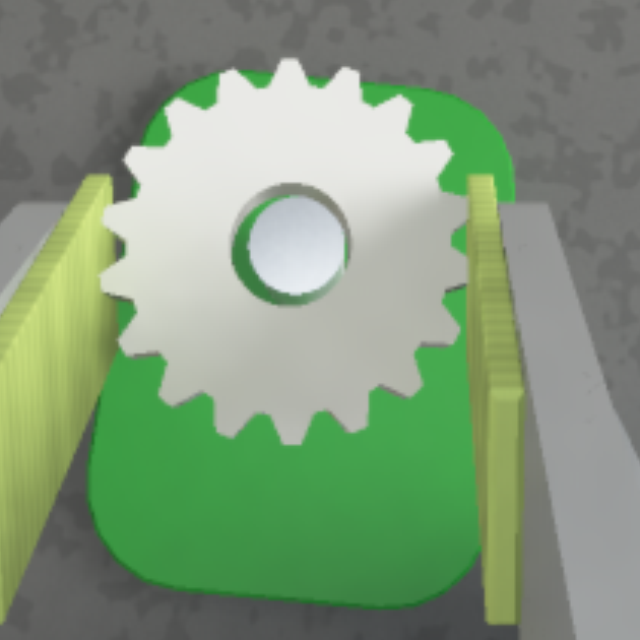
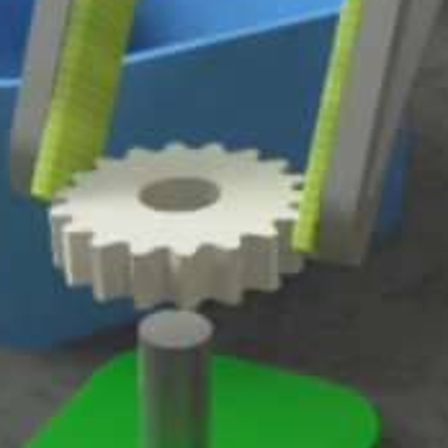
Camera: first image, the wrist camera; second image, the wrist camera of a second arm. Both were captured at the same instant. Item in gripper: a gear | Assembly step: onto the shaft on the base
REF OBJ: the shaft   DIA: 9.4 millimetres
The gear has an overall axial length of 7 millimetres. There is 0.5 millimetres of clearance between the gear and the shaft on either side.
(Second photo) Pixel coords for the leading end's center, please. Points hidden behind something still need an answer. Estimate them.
(182,246)
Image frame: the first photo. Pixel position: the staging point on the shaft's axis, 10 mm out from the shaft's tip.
(293,231)
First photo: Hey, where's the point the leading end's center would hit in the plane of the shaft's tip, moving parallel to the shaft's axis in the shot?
(294,265)
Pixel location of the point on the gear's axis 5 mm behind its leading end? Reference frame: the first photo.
(290,246)
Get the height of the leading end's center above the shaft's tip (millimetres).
10.8 mm
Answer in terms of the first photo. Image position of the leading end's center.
(289,253)
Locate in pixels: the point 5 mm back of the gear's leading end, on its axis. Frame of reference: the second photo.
(180,210)
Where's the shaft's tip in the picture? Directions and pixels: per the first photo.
(296,244)
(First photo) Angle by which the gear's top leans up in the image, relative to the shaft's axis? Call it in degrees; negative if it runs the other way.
0
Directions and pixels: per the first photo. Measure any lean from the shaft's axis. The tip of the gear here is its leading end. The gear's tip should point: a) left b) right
b
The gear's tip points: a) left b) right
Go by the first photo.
a
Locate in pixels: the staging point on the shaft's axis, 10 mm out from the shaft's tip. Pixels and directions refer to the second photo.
(175,259)
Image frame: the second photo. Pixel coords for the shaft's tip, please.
(175,328)
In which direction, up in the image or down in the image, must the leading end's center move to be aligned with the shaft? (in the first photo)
Up
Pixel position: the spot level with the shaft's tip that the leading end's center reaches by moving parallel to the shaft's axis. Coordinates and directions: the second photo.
(182,320)
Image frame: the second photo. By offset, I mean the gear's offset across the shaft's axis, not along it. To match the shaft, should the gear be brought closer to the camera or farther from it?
Closer
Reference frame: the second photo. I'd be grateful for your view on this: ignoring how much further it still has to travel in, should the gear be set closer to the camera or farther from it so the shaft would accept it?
closer
